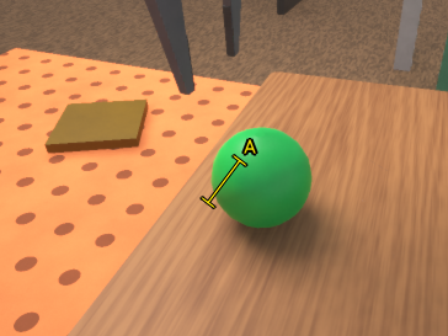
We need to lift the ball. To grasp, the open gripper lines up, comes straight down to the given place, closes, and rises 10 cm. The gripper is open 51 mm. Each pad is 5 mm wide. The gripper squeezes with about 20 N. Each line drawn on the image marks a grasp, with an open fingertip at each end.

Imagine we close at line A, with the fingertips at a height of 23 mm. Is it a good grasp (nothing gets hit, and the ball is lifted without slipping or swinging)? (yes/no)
no
